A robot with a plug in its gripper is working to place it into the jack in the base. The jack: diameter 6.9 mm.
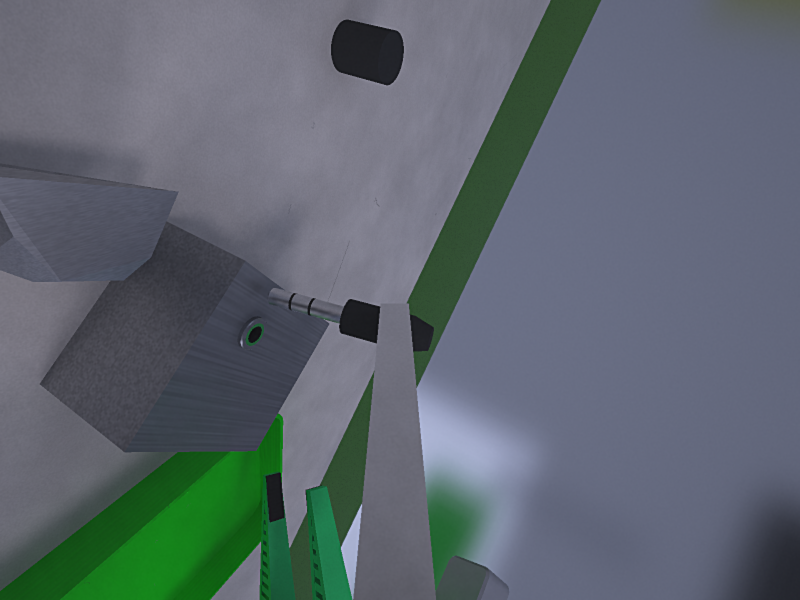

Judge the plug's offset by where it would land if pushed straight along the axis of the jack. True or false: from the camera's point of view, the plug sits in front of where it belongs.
True
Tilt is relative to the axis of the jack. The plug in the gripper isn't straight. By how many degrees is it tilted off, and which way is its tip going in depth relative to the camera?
5°, tip toward the camera
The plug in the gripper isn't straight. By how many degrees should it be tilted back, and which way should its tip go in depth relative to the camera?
5°, tip away from the camera
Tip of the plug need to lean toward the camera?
No
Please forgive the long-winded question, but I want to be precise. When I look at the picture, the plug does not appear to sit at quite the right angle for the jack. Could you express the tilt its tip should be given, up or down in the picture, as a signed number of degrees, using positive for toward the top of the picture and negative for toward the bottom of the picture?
+12°
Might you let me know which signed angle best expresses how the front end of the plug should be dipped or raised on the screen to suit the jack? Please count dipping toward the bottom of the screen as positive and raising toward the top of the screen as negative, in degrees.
-12°
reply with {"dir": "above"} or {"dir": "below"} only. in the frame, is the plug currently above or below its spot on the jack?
{"dir": "above"}
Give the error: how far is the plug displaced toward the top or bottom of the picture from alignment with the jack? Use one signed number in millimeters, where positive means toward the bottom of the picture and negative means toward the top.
-15.2 mm
